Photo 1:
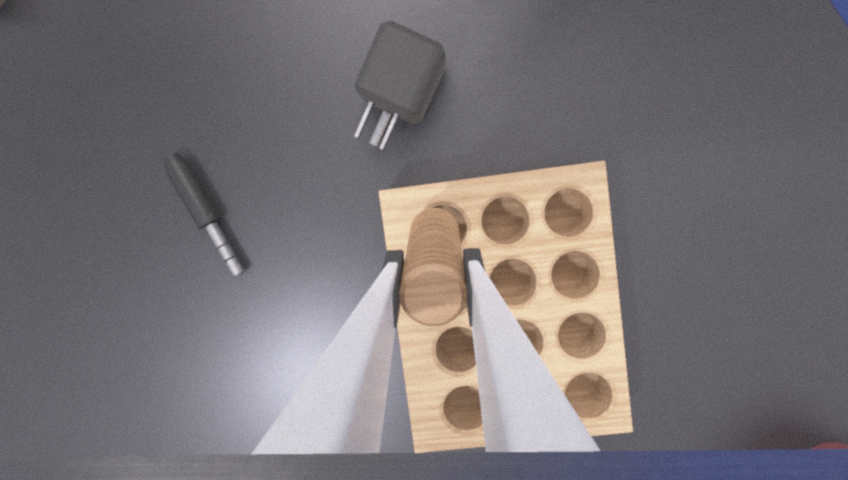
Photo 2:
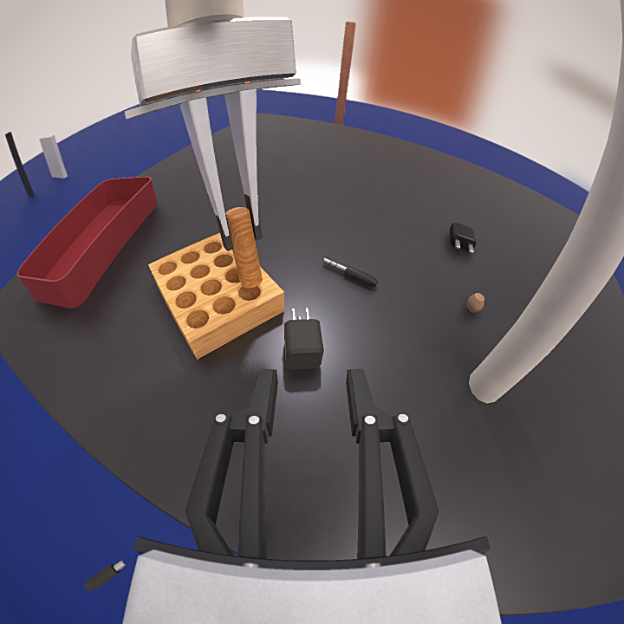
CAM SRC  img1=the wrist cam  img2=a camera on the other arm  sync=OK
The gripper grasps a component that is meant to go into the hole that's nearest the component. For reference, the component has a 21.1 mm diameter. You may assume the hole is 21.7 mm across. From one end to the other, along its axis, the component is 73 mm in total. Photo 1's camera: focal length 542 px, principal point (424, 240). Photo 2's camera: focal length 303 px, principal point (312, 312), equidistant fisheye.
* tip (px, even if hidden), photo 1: (434, 230)
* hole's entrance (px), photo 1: (443, 228)
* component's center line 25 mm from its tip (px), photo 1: (434, 248)
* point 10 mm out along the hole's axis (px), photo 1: (442, 230)
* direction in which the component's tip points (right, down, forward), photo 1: [0.02, -0.30, 0.95]
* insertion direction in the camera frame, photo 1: [0.06, -0.09, 0.99]
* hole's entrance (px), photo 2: (249, 290)
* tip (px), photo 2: (251, 282)
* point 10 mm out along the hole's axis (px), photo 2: (248, 283)
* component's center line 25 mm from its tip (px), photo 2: (246, 260)
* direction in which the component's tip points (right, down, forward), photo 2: [0.07, 0.75, 0.66]
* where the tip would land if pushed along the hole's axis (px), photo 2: (252, 289)
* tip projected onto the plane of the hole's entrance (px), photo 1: (435, 228)
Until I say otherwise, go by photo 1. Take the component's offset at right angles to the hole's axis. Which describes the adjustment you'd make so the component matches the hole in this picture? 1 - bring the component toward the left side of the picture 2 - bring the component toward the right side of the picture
2
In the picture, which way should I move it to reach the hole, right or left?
right
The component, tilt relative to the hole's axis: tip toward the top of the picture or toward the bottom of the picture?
up
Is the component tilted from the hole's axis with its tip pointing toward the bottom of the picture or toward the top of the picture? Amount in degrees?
12° up
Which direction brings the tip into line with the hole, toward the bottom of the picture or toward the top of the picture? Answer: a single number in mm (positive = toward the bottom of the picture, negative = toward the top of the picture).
0.1
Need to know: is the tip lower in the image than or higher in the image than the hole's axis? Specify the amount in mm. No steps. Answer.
0.1 mm higher
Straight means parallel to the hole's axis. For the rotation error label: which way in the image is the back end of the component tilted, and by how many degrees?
Right, 2°
